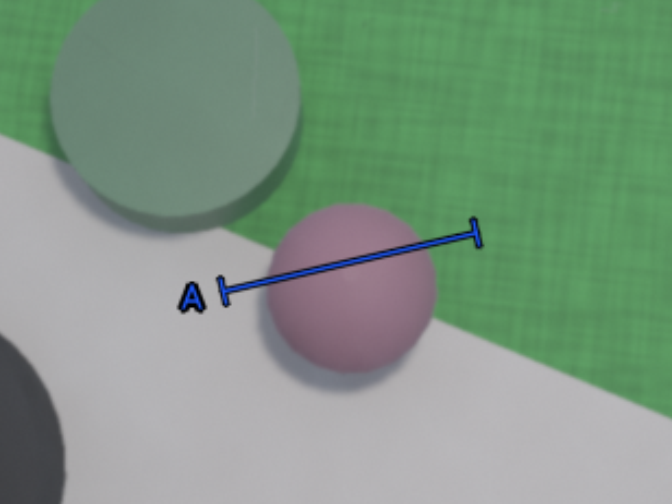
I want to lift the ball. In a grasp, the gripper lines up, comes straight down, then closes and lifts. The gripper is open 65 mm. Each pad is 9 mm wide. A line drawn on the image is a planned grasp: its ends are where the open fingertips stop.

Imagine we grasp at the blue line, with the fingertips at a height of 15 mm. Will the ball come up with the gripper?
Yes
